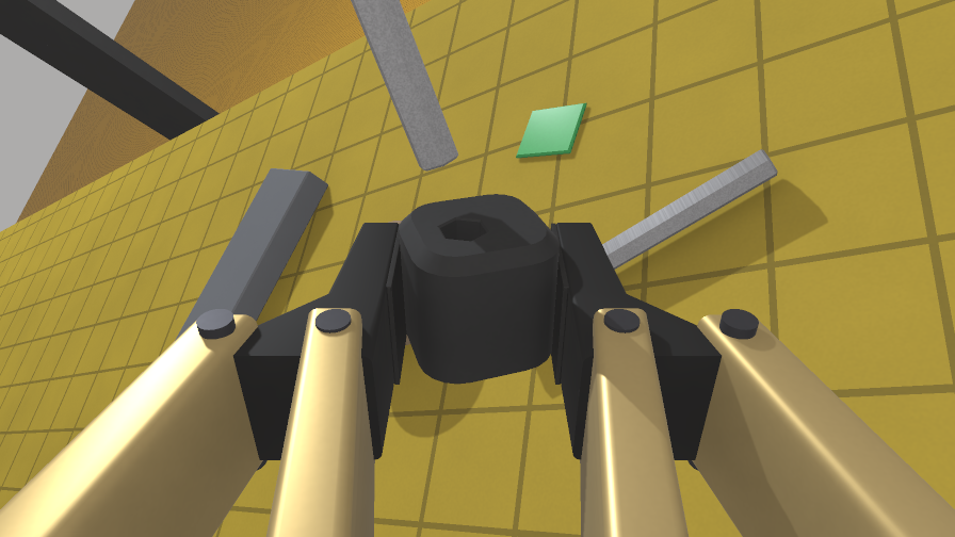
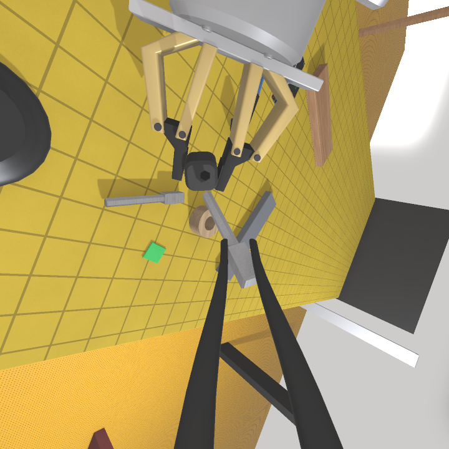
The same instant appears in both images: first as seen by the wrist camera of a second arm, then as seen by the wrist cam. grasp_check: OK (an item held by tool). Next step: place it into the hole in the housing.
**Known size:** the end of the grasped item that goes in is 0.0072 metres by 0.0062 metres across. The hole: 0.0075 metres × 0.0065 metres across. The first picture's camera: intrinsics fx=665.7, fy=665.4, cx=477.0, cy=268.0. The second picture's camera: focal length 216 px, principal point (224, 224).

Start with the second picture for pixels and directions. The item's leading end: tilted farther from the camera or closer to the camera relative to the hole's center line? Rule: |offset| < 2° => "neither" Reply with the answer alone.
closer

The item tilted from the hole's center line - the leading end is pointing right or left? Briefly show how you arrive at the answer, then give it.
Leading end at (206, 194)
50 mm back along its center line: (235, 249)
If it were straight, that would be at (209, 239)
The difference has a component of 26.6 px right
At about 1.85 px/mm, that's 26.6 / 1.85 = 14.4 mm
Its tail end leans asin(14.4 / 50) = 17° that way, so its leading end points left
Answer: left

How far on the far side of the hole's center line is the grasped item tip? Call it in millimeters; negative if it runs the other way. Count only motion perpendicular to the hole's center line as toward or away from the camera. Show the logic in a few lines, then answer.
The second picture: leading end at (206, 194), hole at (205, 175)
The first picture: leading end at (439, 163), hole at (463, 228)
Let g be the gap along the axis, d the offset away from the second picture's camera, and s the offset to the right in the second picture
s ≈ 0.4 mm
In the second picture it looks 12.9 mm out along the axis: 0.39 g + 0.92 d = 12.9
In the first picture it looks 10.7 mm out along the axis: 0.88 g + 0.46 d - 0.13 s = 10.7
Solving: g = 6.3 mm, d = 11.4 mm
Answer: 11.4
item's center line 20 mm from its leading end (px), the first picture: (391, 41)
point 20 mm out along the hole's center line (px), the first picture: (461, 100)
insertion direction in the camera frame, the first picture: [0.00, 0.85, 0.53]
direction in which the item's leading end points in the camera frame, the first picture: [0.34, 0.85, 0.39]
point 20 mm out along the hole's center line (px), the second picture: (205, 188)
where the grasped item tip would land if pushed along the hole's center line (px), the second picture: (206, 190)
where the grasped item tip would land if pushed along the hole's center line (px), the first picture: (440, 198)
